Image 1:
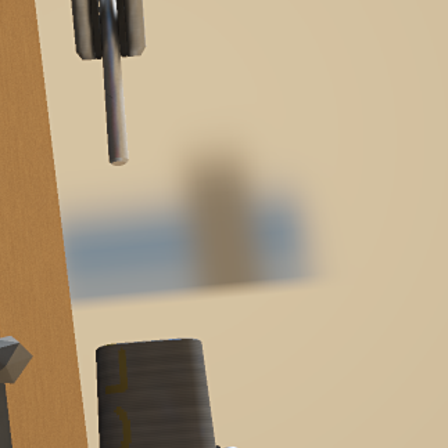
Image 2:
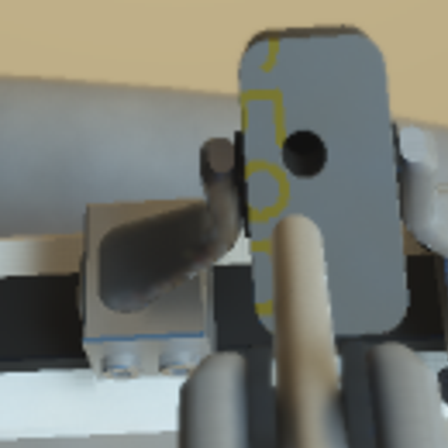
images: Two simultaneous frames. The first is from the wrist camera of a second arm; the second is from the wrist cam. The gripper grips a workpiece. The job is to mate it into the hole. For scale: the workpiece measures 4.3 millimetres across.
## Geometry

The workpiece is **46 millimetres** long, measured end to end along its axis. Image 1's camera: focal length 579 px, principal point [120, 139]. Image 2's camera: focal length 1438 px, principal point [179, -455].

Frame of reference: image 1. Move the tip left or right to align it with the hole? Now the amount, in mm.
right, 1.3 mm

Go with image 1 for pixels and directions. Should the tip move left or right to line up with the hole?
right

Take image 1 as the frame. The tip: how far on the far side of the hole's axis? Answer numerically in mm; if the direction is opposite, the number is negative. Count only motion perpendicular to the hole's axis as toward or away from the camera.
-1.2

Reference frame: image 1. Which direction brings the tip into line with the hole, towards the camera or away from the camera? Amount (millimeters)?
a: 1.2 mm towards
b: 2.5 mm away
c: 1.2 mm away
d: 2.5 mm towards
c

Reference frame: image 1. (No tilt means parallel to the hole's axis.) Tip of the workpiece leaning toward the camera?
No

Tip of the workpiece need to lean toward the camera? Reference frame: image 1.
Yes
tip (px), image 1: [118, 163]
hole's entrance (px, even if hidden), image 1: [140, 365]
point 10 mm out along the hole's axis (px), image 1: [136, 309]
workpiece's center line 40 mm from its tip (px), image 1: [108, 7]
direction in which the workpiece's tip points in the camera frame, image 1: [0.07, 0.93, -0.37]
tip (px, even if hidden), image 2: [296, 238]
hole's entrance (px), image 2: [303, 154]
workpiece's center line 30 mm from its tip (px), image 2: [310, 426]
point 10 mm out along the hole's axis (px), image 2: [304, 167]
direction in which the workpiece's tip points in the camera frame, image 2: [0.05, 0.09, 0.99]
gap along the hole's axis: 41.3 mm
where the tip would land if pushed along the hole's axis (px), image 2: [293, 166]
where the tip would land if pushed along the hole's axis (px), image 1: [133, 364]

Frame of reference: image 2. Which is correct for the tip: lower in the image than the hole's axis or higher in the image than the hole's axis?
lower

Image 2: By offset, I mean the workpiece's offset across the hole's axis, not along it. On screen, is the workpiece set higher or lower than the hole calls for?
lower
